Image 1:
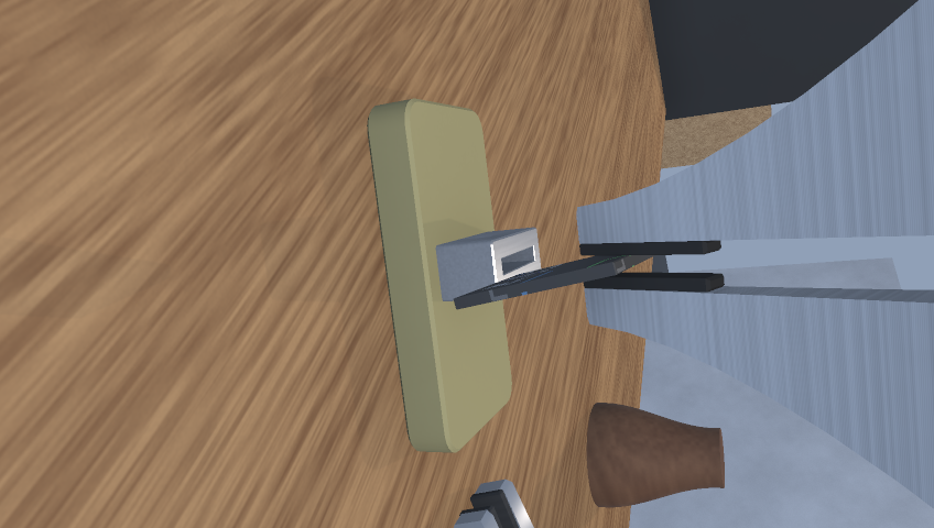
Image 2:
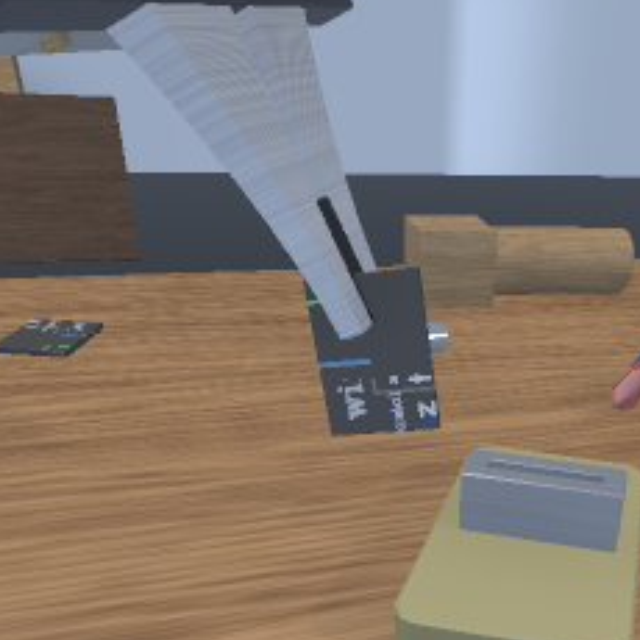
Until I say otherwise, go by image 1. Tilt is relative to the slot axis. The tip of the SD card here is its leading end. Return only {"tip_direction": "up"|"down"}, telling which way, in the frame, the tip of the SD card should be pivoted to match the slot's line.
{"tip_direction": "up"}
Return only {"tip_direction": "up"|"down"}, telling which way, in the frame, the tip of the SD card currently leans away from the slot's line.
{"tip_direction": "down"}
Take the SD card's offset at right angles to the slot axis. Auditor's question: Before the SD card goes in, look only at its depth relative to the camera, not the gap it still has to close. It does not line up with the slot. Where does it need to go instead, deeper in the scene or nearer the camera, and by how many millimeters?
Deeper in the scene, 34.6 mm
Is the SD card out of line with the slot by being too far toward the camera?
Yes
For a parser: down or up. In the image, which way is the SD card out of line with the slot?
down
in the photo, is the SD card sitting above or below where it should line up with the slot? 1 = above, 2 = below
2
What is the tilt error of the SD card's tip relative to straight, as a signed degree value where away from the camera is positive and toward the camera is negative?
+13°
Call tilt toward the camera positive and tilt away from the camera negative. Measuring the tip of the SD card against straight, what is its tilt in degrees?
-13°
